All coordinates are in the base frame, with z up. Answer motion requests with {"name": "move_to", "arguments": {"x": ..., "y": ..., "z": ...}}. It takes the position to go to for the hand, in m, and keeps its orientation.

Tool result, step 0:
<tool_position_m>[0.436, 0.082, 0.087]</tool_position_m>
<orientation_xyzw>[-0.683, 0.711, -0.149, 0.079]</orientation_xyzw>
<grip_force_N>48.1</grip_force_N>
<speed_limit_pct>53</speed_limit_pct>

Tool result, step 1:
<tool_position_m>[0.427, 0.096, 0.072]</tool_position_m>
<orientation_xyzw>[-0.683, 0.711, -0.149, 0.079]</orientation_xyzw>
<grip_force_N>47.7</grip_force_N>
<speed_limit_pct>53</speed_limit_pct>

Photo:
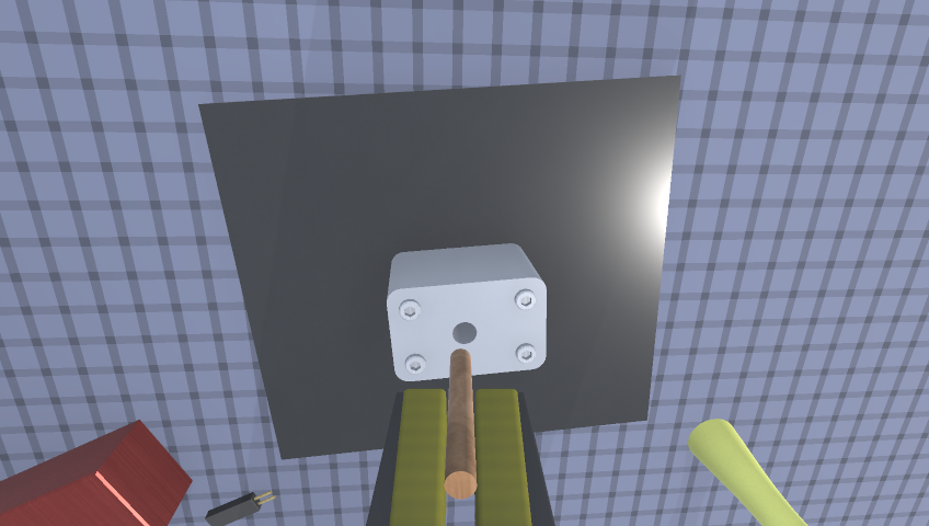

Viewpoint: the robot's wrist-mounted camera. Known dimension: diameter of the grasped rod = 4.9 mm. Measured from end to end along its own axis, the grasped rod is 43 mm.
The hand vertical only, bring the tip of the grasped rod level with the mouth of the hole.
{"name": "move_to", "arguments": {"x": 0.427, "y": 0.096, "z": 0.063}}
